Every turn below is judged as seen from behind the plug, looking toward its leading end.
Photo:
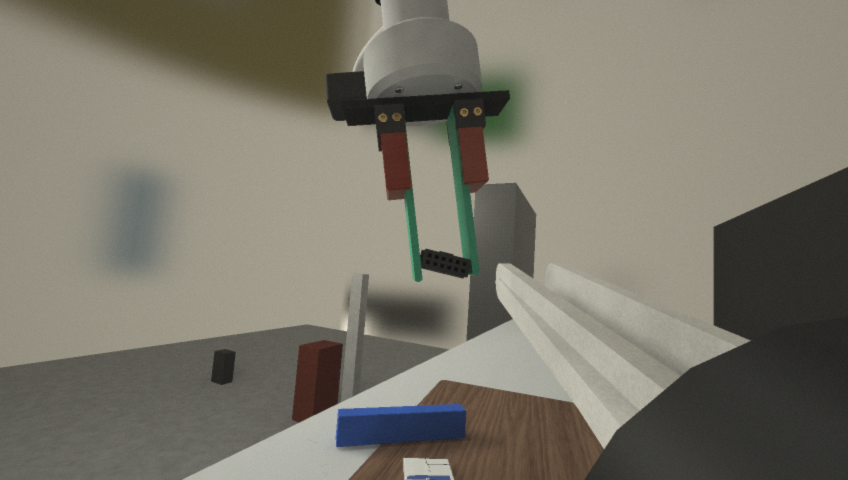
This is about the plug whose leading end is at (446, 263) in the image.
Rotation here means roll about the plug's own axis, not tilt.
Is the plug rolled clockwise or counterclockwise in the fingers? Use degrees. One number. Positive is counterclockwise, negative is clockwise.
20

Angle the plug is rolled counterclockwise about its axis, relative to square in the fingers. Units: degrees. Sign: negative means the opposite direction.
20
